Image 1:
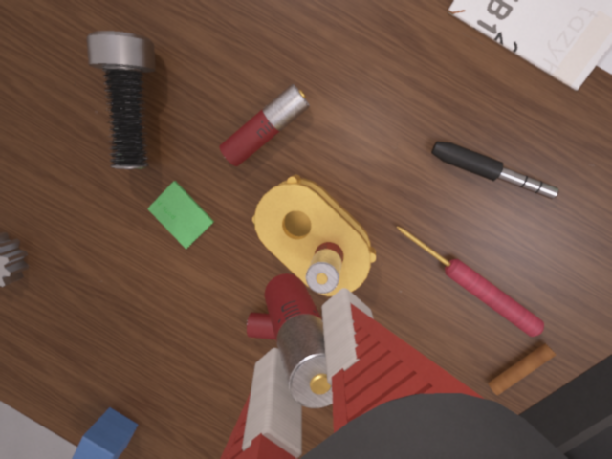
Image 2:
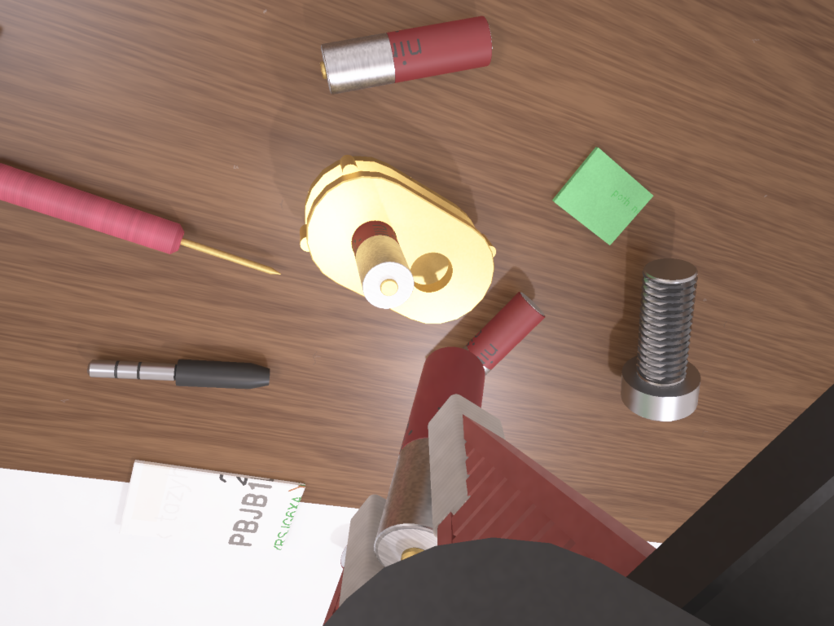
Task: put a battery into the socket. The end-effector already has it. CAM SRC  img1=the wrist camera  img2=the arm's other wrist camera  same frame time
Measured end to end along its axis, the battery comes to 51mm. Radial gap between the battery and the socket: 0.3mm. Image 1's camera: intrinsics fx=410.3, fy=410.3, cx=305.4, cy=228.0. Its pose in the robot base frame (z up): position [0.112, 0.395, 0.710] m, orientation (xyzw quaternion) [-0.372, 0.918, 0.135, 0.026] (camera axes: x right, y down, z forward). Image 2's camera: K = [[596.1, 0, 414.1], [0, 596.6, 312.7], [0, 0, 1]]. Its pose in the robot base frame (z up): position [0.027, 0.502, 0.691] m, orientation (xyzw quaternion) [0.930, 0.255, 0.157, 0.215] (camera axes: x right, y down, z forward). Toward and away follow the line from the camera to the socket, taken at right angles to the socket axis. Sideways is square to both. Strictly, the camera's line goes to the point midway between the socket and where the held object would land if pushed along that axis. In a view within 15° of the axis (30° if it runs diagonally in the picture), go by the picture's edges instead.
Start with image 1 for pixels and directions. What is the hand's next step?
Swing the battery's rear end 20 degrees left, pivoting on its tip. Move the battery 7.5 mm left and 8.2 mm up in the image. Then slide it straight in.
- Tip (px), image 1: (285, 292)
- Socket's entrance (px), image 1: (296, 225)
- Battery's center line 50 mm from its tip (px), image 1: (320, 382)
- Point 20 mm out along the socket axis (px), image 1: (289, 235)
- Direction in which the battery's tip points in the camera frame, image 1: [-0.21, -0.26, 0.94]
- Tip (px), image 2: (454, 371)
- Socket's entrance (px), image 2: (431, 272)
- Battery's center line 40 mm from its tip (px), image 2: (427, 507)
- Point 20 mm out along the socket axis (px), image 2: (444, 300)
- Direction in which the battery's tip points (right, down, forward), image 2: [0.17, -0.50, 0.85]
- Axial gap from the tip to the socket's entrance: 67.0 mm
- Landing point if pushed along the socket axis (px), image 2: (405, 255)
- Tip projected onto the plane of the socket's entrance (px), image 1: (311, 241)
